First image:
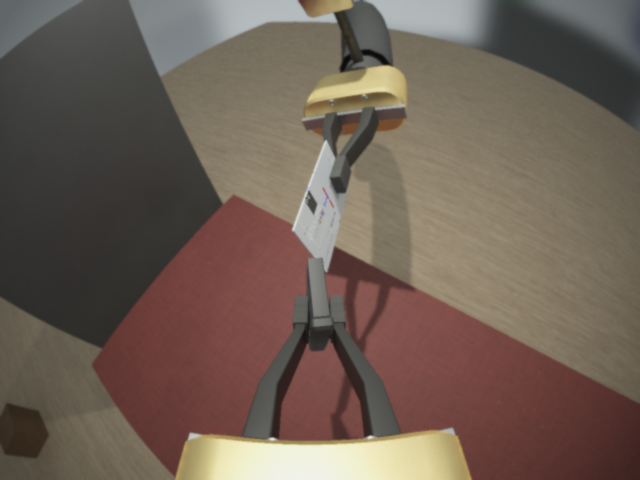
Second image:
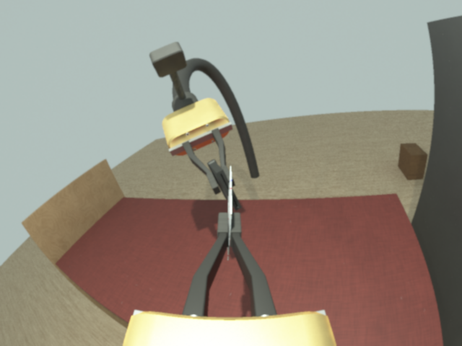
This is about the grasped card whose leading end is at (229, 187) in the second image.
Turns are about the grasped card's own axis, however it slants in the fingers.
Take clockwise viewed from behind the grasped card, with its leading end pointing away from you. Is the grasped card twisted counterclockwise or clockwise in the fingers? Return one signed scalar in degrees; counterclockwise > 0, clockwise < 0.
-3
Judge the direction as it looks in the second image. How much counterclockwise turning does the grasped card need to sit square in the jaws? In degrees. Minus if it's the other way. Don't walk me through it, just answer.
3
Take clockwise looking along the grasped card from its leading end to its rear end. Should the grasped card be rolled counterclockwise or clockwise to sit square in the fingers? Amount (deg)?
Clockwise, 3 deg
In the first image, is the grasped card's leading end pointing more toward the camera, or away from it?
Toward
